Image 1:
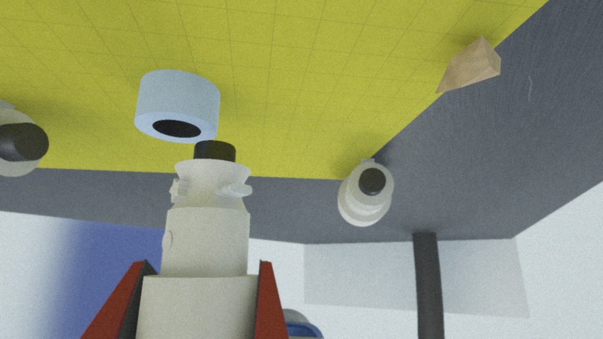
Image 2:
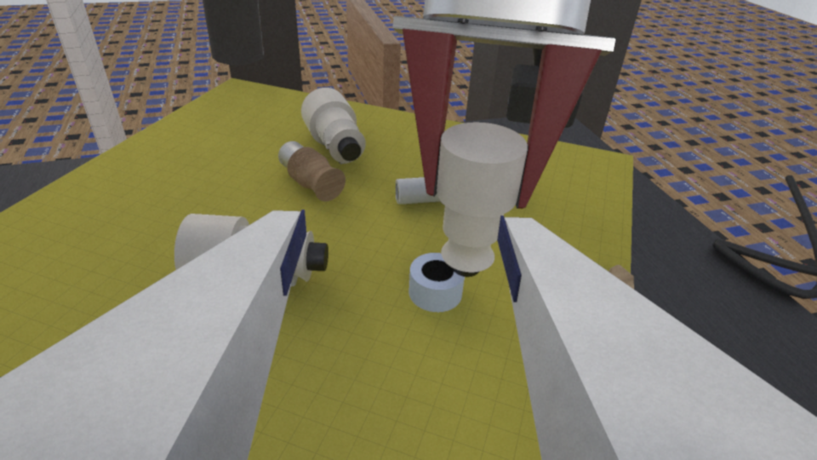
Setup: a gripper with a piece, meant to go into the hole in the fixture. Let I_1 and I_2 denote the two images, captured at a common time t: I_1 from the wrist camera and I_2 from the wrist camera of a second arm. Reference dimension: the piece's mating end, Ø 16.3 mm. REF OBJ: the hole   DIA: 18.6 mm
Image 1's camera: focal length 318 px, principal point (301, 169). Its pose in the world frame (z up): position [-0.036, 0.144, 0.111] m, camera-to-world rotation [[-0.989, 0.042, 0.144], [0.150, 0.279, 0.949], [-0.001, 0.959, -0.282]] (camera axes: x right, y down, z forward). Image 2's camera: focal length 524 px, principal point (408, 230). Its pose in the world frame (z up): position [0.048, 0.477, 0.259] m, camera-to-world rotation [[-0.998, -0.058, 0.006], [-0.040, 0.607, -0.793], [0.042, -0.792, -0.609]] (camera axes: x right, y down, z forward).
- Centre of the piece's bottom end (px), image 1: (215, 147)
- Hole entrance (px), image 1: (177, 129)
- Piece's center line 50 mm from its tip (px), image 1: (204, 277)
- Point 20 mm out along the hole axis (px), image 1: (171, 177)
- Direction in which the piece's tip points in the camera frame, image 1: [0.00, -0.96, 0.28]
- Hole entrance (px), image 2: (437, 270)
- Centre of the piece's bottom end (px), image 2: (465, 267)
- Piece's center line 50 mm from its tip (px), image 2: (476, 192)
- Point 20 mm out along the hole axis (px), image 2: (440, 243)
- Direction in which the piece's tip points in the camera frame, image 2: [-0.04, 0.79, 0.61]
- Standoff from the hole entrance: 7.0 mm
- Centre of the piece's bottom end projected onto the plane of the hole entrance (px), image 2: (464, 276)
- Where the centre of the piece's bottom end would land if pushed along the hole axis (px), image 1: (216, 131)

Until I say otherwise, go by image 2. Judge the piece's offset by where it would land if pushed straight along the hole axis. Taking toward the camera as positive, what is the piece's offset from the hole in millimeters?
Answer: 2.4 mm

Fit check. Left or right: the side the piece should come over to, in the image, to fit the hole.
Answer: Left

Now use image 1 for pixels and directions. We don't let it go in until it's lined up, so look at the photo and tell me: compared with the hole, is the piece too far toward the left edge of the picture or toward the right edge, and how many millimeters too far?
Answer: Toward the right edge, 15.3 mm
